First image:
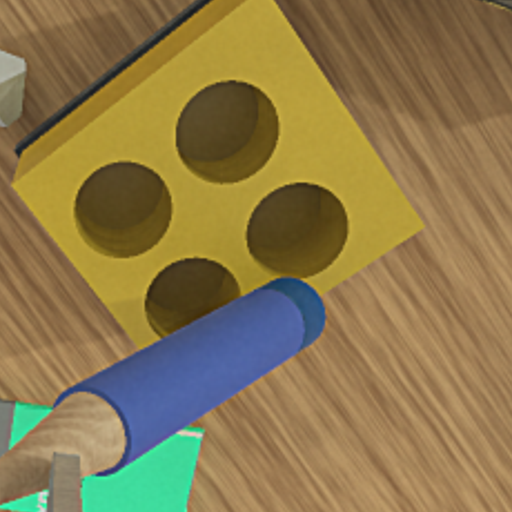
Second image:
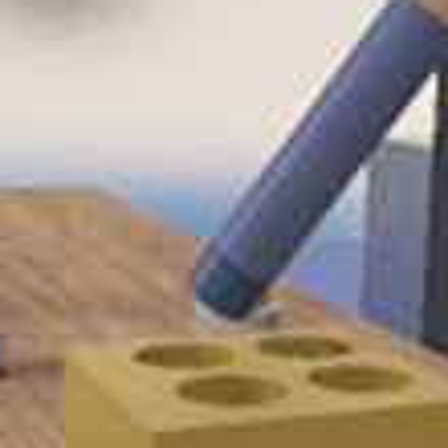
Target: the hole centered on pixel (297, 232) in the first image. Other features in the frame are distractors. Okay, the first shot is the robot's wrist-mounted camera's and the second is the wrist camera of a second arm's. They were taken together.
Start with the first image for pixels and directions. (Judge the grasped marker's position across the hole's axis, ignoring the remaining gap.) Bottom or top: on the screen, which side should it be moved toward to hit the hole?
top
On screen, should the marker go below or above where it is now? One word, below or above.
above
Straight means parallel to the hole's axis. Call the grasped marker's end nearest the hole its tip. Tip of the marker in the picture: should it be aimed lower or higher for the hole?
lower
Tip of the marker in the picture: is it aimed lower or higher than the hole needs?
higher
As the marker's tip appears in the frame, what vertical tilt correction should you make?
Tip tilted down
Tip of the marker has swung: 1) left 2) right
2
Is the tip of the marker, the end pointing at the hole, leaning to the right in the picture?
Yes
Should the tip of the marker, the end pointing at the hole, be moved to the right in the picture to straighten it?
No
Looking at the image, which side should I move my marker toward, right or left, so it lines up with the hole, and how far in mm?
Right, 1 mm
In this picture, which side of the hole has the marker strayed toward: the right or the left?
It has strayed toward the left.
